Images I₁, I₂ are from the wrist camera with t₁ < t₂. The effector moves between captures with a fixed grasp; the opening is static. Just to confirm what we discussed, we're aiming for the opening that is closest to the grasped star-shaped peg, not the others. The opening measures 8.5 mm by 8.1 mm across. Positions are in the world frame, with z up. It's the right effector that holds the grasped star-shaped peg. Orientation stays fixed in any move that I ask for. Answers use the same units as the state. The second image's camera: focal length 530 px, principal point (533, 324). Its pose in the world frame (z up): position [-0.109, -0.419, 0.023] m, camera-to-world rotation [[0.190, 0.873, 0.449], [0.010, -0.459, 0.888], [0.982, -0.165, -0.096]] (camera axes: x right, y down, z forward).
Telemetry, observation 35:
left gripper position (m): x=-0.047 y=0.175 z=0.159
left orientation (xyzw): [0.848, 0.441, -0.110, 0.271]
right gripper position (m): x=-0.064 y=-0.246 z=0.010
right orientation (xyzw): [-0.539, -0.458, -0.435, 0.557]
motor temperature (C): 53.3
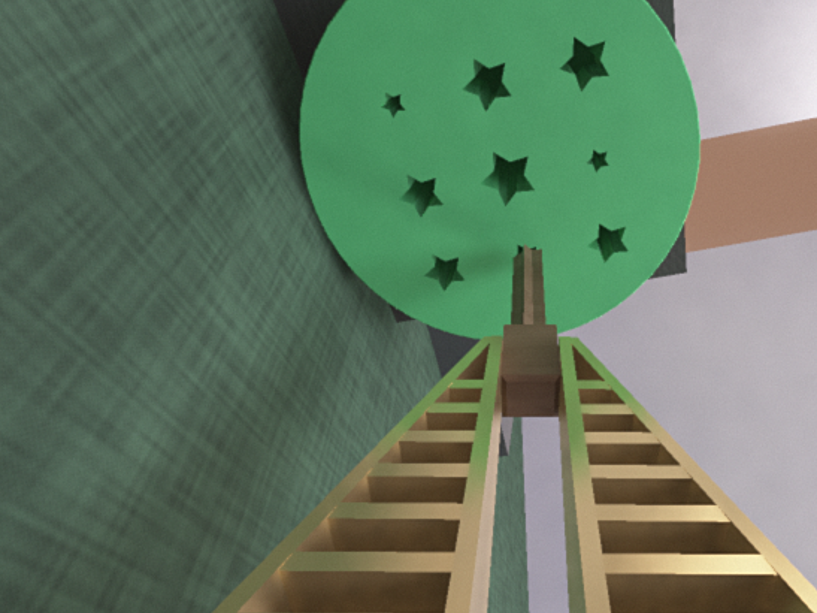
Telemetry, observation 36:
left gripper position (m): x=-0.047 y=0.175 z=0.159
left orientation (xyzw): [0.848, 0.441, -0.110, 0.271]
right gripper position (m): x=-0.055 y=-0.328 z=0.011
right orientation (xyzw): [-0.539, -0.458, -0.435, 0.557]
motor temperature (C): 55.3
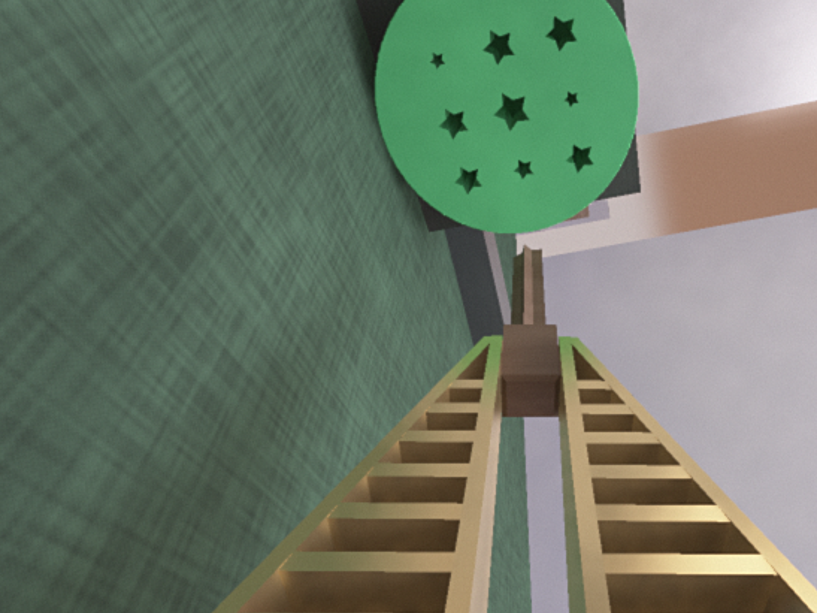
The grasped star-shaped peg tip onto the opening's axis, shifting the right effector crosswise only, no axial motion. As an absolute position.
x=-0.057 y=-0.328 z=0.009
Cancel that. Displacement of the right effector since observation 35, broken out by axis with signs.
x=0.009 y=-0.082 z=0.001
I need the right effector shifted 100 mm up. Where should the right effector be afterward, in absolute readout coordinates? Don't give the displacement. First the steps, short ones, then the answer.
Now at x=-0.055 y=-0.328 z=0.011
Move by x=0.000 y=0.000 z=0.100
x: -0.055 + 0.000 = -0.055
y: -0.328 + 0.000 = -0.328
z: 0.011 + 0.100 = 0.111
So: x=-0.055 y=-0.328 z=0.111
